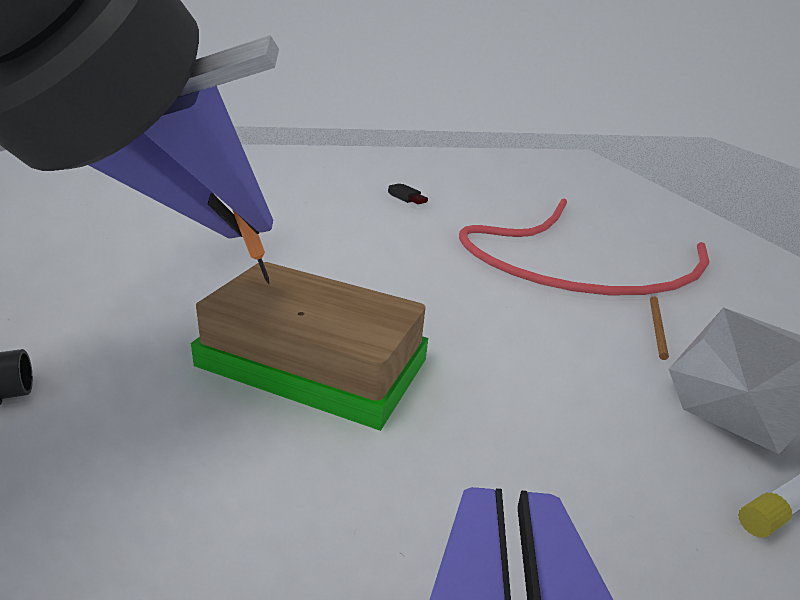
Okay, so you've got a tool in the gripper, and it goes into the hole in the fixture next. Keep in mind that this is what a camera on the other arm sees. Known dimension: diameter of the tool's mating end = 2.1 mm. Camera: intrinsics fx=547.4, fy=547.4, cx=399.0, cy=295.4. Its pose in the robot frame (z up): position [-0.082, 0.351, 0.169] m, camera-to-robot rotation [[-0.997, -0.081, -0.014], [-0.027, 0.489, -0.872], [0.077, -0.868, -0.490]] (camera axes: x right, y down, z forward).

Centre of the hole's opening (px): [300, 313]
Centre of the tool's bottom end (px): [269, 284]
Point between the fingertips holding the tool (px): [251, 230]
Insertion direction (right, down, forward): [-0.08, 0.87, 0.49]
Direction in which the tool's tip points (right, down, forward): [0.25, 0.89, 0.37]
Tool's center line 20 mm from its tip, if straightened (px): [267, 246]
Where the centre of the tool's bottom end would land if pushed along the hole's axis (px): [269, 297]
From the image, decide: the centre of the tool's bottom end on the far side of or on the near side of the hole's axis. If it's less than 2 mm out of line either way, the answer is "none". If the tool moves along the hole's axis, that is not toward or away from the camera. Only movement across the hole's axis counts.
Far side
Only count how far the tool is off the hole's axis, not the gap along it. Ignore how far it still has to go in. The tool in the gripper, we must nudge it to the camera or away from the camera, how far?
To the camera, 15.5 mm.
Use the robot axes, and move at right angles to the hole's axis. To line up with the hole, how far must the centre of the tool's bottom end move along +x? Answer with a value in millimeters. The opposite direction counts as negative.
-17.3
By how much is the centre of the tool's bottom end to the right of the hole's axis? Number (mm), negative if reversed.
-14.3
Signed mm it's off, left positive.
14.3 mm
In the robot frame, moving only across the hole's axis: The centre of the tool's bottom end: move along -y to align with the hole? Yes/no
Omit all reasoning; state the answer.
No
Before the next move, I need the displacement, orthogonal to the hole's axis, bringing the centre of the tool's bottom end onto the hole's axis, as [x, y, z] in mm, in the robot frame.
[-17.3, 12.0, 0.0]
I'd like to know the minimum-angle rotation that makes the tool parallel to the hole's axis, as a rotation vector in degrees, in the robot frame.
[-6, -19, 0]
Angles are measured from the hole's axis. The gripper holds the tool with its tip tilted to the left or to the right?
The tip is tilted to the right.
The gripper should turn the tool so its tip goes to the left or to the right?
So the tip goes to the left.
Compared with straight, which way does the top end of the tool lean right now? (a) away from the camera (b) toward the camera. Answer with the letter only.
a
